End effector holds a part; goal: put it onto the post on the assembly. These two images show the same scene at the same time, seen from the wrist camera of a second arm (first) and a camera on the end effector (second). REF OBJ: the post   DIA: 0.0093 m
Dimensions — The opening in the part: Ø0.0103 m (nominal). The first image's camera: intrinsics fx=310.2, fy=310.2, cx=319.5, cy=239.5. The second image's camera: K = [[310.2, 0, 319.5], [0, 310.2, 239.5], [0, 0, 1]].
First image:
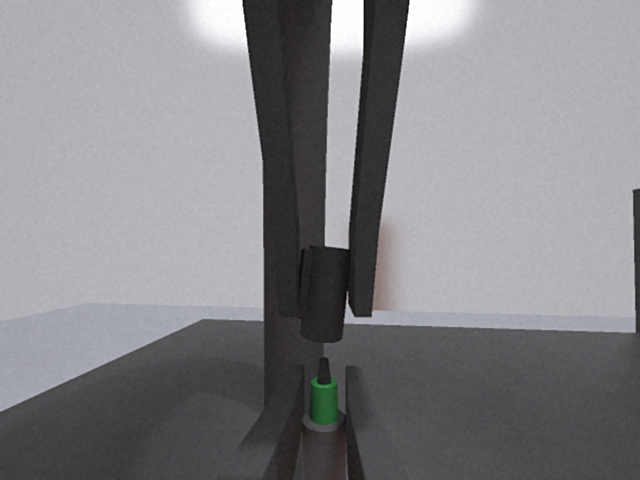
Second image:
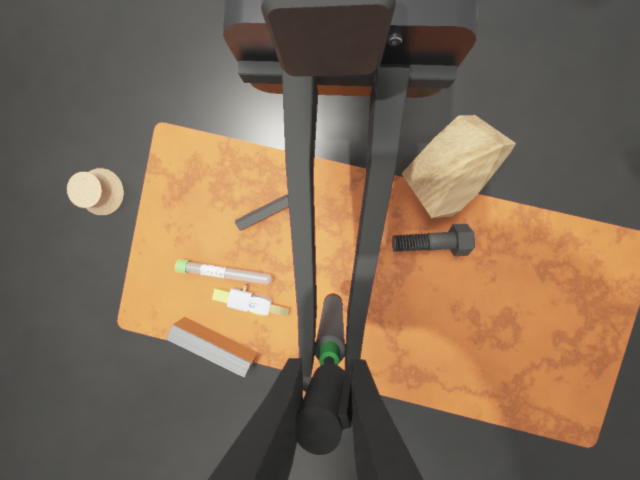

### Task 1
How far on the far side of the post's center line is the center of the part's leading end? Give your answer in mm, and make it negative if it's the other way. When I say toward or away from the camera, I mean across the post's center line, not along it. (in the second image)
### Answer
1.2

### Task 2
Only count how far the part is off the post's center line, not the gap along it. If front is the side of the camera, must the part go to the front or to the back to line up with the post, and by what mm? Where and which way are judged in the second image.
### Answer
To the front, 1.2 mm.

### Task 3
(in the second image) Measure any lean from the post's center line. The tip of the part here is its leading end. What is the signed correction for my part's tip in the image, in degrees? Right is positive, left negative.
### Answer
-6.3°

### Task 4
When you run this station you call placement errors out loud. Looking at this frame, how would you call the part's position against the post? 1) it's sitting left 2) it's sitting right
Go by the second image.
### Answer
2

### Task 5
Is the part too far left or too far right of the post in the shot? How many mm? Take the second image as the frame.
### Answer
Right, 1.0 mm
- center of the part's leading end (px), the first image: (321, 335)
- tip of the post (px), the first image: (324, 358)
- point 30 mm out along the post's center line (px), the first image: (324, 264)
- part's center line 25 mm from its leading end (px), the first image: (329, 258)
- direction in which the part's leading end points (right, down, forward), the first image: [-0.11, 0.99, 0.01]
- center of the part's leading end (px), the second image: (330, 381)
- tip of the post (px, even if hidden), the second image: (328, 369)
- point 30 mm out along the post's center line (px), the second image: (325, 415)
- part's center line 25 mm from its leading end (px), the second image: (319, 422)
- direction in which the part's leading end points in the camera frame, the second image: [0.17, -0.03, 0.99]
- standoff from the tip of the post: 6.9 mm
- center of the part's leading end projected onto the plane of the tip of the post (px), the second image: (331, 372)
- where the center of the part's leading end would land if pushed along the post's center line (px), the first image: (321, 357)

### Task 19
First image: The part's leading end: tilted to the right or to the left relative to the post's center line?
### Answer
left

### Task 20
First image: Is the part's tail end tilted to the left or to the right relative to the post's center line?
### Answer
right
